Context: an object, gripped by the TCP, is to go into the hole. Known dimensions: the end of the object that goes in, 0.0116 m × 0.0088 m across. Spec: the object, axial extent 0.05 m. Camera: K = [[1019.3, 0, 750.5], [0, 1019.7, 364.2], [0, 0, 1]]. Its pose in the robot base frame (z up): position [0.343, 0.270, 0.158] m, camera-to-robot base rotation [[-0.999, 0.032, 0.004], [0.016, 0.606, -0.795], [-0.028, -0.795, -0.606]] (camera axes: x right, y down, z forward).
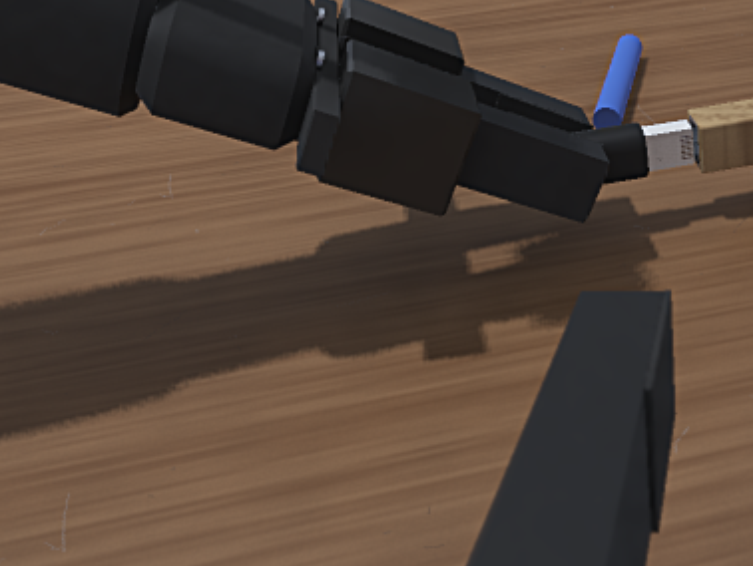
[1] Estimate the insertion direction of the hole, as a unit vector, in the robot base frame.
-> [-0.95, -0.30, 0.00]
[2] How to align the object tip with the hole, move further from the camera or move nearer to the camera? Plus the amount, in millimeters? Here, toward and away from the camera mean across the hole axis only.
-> Hard to tell from this view: probably between 5 mm nearer and 7 mm further. I'd look again from closer, or from another side.
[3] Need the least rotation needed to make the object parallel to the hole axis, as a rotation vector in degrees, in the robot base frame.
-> [0, 0, 0]
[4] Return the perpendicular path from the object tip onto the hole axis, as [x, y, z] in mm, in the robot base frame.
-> [0.0, 0.0, -0.2]
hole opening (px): (694, 141)
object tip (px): (690, 141)
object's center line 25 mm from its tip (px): (610, 155)
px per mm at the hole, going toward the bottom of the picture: 3.3
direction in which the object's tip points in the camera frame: [0.95, -0.21, 0.24]
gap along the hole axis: 1 mm
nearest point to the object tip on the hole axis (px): (690, 142)
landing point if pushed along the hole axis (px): (694, 141)
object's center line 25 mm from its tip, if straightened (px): (610, 155)
